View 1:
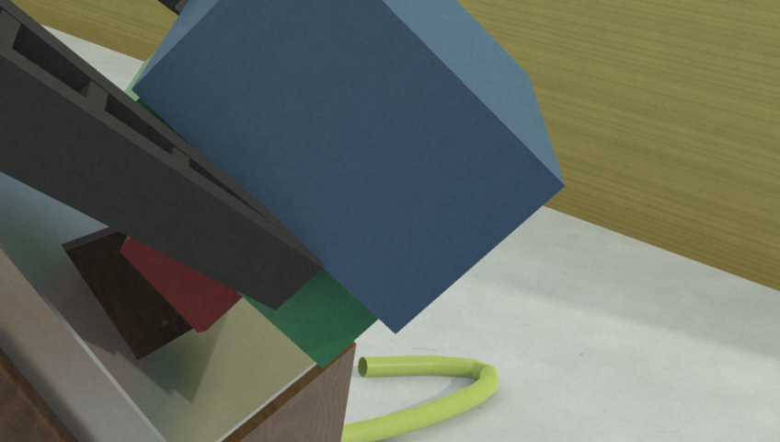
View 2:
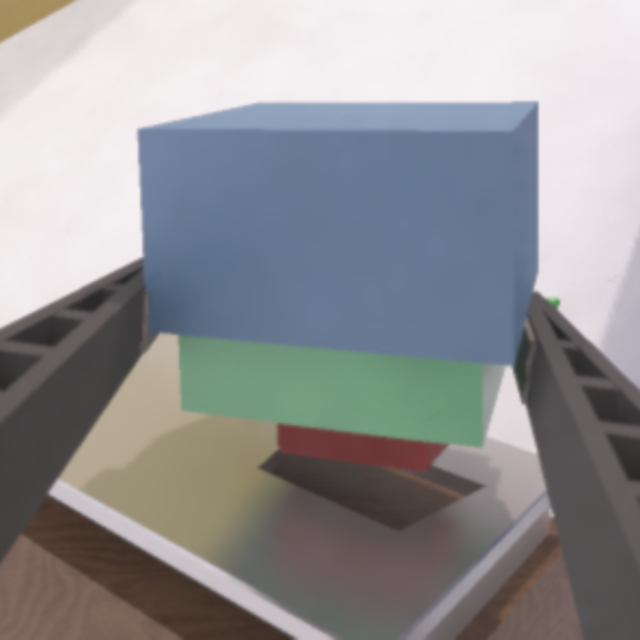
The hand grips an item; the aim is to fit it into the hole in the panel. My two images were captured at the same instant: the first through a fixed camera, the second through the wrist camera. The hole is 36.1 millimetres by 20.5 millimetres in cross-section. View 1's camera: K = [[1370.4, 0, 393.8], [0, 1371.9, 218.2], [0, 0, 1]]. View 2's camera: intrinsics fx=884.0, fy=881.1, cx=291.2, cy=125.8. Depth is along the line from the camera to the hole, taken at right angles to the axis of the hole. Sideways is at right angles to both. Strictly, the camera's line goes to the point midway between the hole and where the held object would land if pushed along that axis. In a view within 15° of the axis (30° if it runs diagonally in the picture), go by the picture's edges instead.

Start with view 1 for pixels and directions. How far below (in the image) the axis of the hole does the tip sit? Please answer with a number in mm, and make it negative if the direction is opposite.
0.0
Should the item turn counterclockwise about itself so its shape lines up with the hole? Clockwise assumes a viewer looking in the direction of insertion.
no
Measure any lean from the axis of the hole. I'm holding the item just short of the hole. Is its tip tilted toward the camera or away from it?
Toward the camera.
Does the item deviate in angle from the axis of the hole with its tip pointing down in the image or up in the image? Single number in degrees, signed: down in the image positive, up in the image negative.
0
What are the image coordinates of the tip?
(173, 255)
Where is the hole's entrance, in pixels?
(148, 278)
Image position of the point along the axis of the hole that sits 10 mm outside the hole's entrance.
(191, 237)
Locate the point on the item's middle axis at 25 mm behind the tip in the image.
(287, 146)
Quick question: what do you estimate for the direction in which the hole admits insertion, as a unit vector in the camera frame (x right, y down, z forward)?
[-0.71, 0.63, 0.32]
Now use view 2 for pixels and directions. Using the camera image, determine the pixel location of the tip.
(364, 440)
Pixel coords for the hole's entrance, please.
(359, 472)
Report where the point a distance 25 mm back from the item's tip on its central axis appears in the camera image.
(360, 293)
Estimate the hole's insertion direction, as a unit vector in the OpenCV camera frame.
[-0.03, 0.99, 0.13]
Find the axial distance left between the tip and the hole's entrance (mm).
5.9
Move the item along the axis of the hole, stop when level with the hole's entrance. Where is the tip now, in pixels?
(362, 473)
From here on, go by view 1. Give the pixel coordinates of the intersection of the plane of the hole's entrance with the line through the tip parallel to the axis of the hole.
(147, 279)
